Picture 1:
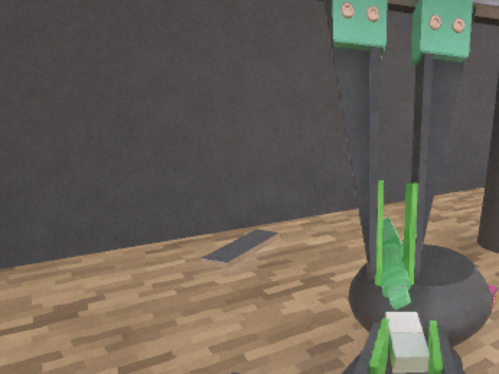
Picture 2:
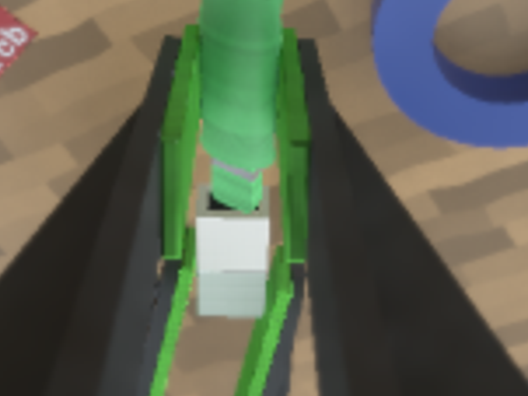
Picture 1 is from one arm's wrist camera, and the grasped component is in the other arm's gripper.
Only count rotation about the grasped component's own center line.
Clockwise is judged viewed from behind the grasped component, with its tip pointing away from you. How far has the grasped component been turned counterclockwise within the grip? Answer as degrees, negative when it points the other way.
-31
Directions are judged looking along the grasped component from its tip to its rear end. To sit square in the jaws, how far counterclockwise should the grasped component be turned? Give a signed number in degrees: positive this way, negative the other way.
-31
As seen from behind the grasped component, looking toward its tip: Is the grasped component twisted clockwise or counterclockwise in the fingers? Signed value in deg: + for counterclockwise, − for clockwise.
-31
